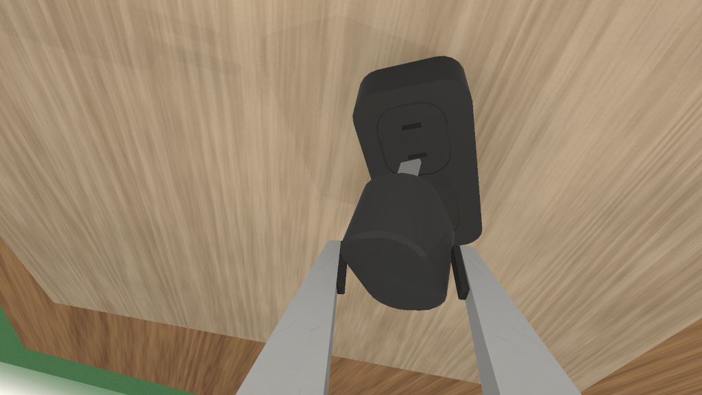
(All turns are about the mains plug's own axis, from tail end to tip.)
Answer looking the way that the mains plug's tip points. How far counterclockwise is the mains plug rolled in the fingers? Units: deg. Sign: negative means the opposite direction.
28
